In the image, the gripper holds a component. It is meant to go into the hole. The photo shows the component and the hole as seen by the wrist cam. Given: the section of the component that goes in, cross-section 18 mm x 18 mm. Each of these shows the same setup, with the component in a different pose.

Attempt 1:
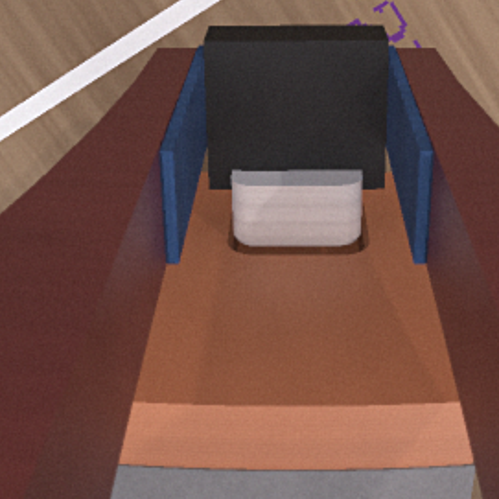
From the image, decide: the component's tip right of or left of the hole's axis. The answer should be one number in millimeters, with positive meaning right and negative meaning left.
-0.2
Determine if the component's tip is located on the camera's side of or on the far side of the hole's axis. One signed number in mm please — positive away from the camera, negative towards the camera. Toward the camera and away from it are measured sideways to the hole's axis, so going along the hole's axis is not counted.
0.0
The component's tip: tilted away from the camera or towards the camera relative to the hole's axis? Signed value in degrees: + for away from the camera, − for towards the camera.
0
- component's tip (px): x=297, y=217
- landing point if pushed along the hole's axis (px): x=297, y=221
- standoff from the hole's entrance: 0.6 mm

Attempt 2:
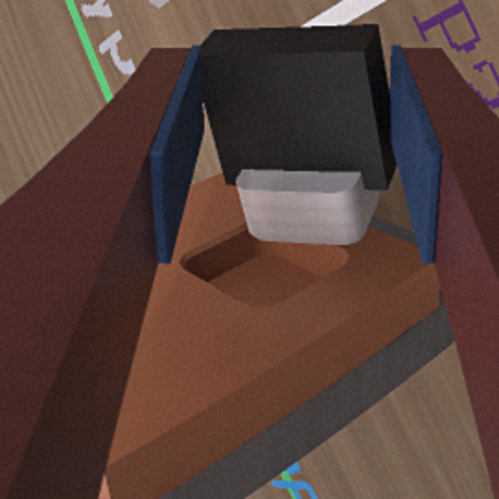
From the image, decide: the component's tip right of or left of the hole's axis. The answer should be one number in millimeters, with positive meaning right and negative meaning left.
8.7
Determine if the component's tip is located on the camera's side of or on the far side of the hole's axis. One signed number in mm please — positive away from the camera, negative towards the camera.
4.8
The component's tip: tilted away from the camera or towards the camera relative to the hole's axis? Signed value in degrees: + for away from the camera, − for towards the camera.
7
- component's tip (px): x=320, y=207
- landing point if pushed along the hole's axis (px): x=321, y=240
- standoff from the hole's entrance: 5.8 mm

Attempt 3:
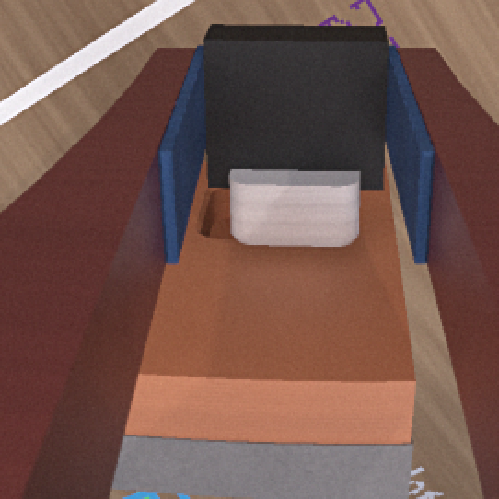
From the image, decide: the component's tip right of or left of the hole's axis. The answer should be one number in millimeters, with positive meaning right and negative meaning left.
4.6
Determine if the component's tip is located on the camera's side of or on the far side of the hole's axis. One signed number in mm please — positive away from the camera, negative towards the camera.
-5.7
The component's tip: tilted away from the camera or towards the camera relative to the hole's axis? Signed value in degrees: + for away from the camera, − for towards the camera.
0
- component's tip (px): x=296, y=217
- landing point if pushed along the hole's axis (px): x=296, y=226
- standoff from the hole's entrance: 1.4 mm

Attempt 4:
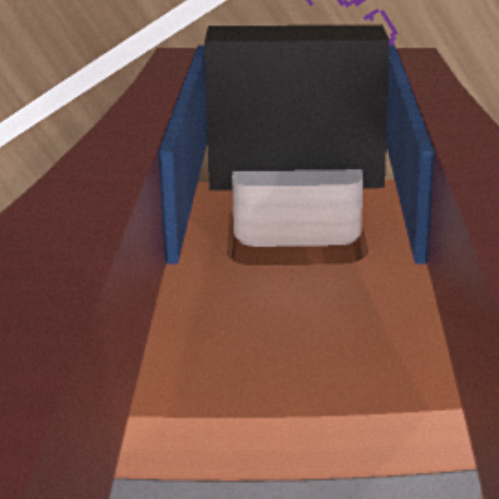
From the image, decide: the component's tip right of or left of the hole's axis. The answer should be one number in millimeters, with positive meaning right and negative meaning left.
0.0
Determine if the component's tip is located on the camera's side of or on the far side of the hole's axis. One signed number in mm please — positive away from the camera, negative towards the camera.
0.0
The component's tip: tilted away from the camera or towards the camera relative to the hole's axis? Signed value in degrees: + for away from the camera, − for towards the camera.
0
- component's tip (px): x=296, y=217
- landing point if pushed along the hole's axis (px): x=296, y=231
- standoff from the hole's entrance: 2.2 mm

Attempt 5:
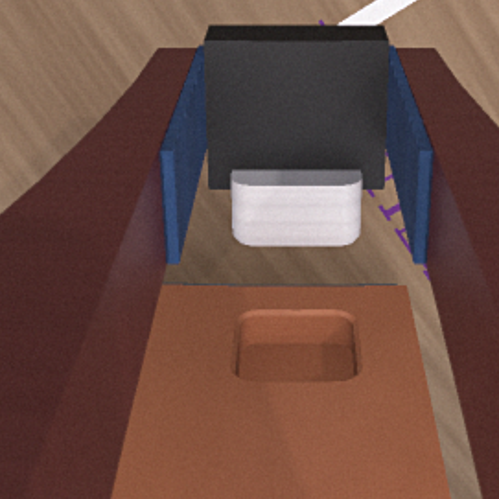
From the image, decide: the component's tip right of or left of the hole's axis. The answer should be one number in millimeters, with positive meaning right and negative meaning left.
0.0
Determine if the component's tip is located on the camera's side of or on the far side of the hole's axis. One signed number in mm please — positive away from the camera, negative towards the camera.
0.0
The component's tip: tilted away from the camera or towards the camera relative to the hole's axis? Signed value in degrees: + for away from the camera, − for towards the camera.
0
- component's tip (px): x=296, y=217
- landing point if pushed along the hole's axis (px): x=296, y=343
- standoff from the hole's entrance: 22.9 mm

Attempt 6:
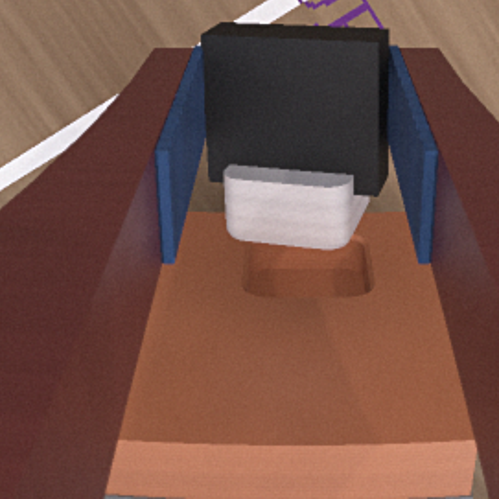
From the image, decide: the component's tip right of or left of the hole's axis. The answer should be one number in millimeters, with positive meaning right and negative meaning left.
-1.2
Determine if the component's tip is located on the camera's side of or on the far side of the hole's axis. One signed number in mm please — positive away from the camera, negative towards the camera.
-5.4
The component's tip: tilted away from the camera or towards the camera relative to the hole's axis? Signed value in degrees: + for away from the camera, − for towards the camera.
-2
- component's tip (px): x=300, y=219
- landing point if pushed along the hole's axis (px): x=300, y=281
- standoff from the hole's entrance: 10.7 mm
